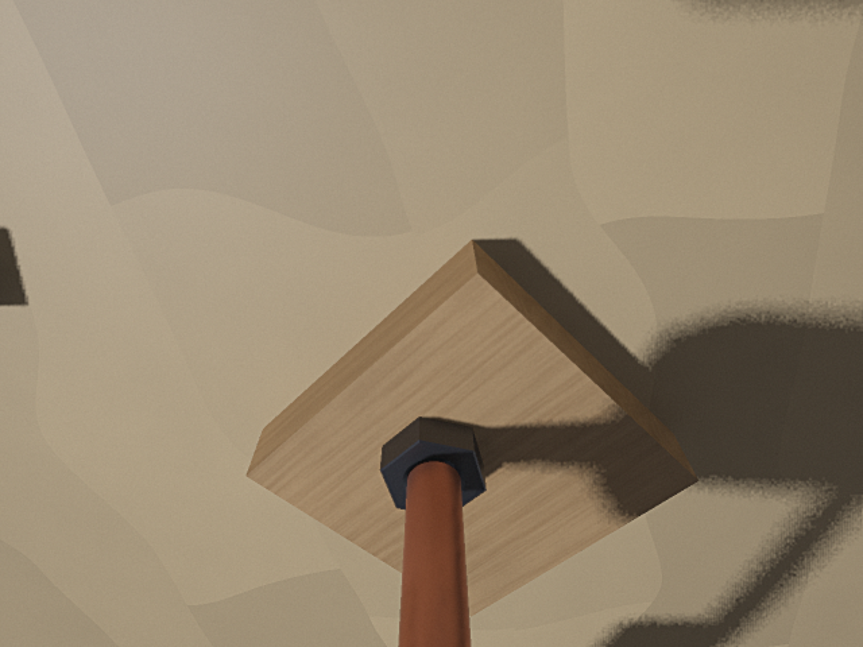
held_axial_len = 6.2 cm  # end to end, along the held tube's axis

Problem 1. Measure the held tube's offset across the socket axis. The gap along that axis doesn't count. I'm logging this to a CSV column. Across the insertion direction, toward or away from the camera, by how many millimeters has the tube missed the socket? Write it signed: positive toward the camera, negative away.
2.9
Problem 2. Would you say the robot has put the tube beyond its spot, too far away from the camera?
No
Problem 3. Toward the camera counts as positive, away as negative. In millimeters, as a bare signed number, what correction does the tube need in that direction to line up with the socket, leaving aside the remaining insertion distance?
-2.9
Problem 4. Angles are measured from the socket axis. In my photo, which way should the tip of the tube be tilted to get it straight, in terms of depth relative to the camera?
Toward the camera
